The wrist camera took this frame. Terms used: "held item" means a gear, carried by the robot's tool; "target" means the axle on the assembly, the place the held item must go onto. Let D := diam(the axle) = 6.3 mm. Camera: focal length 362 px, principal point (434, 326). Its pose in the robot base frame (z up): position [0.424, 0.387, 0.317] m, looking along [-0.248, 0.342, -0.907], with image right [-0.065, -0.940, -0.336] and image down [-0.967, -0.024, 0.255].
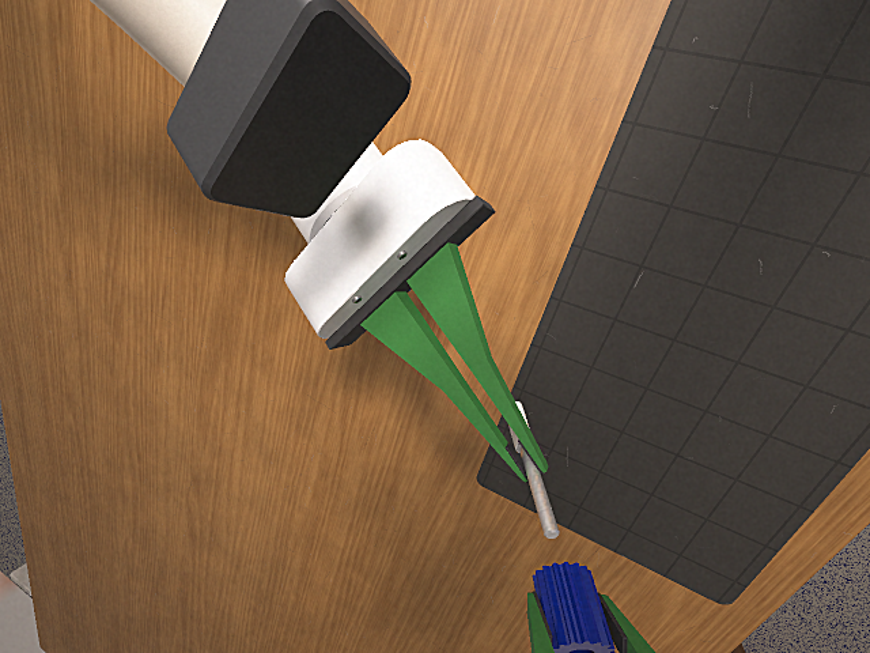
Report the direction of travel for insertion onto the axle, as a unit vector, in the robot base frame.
[0.31, 0.34, -0.89]
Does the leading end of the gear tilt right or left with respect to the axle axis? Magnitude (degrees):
3 degrees right
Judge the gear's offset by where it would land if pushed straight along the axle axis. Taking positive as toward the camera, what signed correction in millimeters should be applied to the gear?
-8 mm
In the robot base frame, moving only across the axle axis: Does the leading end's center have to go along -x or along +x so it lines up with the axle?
-x
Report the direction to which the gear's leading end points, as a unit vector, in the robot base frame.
[0.31, 0.28, -0.91]
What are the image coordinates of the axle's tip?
(552, 535)
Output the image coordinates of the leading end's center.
(561, 575)
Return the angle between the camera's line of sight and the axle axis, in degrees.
64
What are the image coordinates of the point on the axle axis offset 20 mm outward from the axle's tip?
(570, 592)
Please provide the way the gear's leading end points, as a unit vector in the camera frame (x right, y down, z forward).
[0.02, -0.54, 0.84]
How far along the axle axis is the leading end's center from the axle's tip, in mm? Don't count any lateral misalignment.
17 mm
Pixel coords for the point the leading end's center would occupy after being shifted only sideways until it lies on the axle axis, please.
(567, 584)
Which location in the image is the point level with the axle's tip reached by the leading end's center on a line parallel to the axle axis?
(546, 526)
